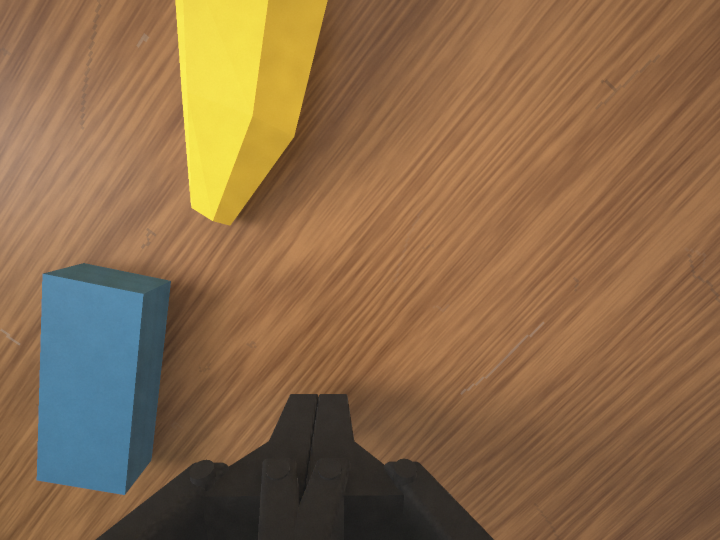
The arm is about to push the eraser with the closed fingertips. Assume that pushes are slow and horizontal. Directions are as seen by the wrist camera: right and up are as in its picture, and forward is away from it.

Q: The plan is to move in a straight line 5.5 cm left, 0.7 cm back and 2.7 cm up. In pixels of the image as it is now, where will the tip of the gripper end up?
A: [106, 326]

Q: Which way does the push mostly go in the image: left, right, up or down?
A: left

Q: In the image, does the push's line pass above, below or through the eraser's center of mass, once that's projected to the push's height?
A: Above it

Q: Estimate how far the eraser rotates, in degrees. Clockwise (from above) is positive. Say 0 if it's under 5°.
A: -34
